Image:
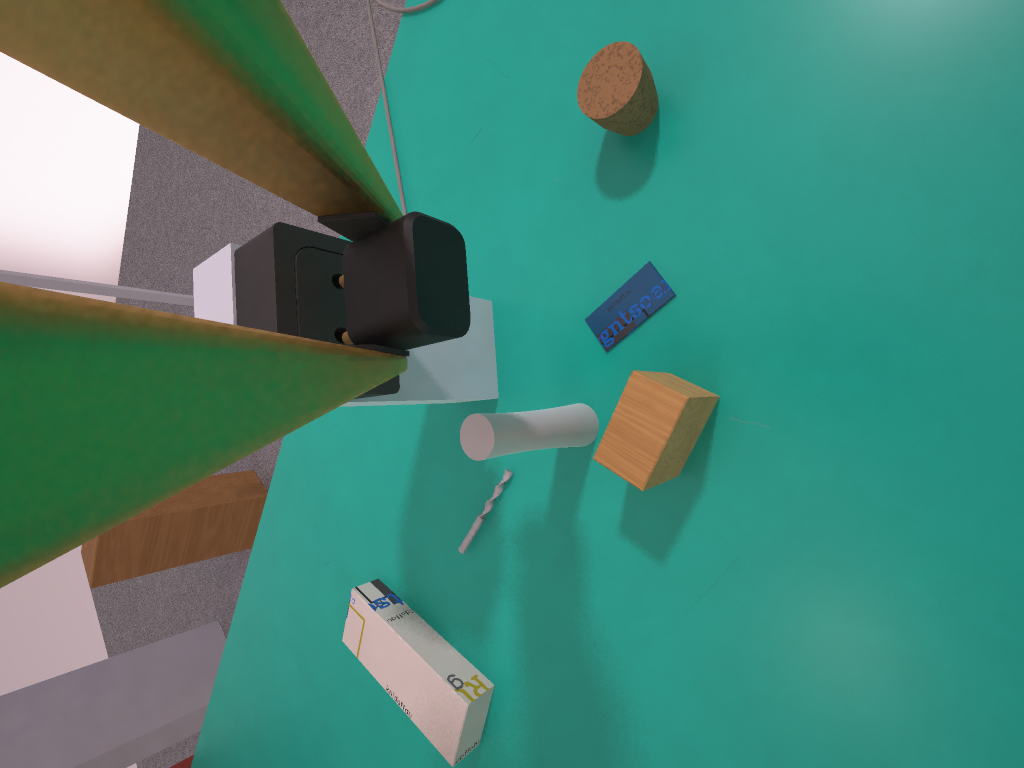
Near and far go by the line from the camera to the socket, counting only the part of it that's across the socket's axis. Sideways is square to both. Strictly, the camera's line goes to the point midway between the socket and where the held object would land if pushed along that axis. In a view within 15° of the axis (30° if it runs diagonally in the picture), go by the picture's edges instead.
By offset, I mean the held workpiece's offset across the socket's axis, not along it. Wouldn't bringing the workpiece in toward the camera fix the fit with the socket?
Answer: No
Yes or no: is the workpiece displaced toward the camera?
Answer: Yes
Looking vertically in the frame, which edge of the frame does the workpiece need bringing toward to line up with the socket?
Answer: The top edge
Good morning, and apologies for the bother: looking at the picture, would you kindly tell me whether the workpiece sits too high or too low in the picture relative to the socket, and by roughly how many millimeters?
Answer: Too low, by 1.2 mm
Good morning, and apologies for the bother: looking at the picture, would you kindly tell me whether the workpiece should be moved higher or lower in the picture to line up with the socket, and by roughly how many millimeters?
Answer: Higher, by 1.2 mm
